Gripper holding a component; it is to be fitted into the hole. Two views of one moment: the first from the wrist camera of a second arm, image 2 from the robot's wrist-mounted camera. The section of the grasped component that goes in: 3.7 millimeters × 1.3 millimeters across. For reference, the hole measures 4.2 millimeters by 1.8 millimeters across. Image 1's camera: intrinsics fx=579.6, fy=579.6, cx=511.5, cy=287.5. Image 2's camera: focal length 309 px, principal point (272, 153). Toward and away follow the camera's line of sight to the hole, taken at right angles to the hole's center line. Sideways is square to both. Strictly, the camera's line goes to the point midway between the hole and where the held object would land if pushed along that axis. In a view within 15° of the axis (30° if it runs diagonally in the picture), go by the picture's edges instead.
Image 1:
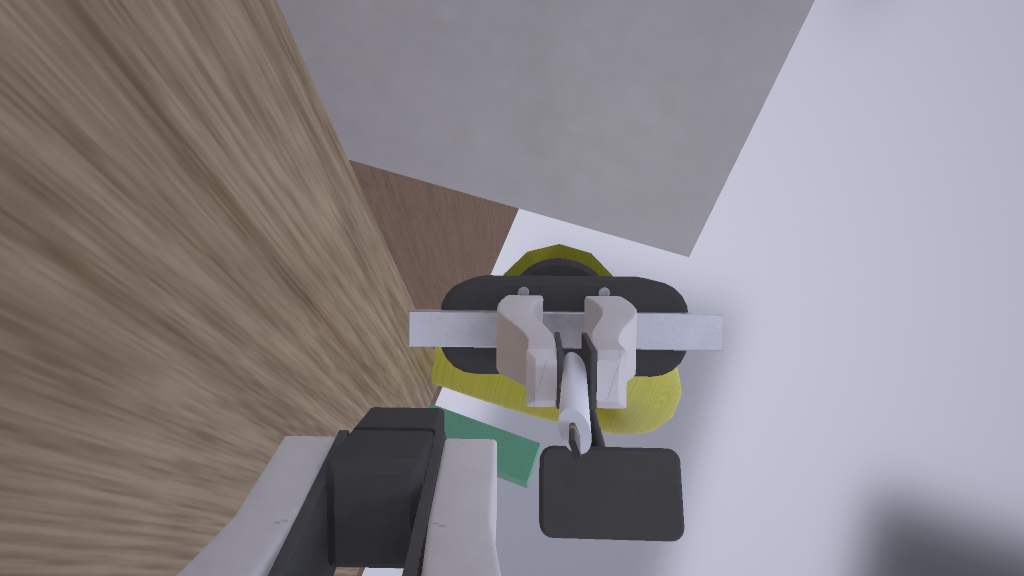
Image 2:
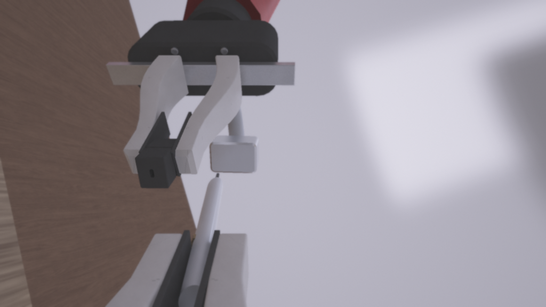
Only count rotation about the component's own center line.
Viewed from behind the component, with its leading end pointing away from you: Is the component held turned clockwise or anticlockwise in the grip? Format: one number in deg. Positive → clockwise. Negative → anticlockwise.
21
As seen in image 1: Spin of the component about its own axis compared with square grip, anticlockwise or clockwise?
anticlockwise
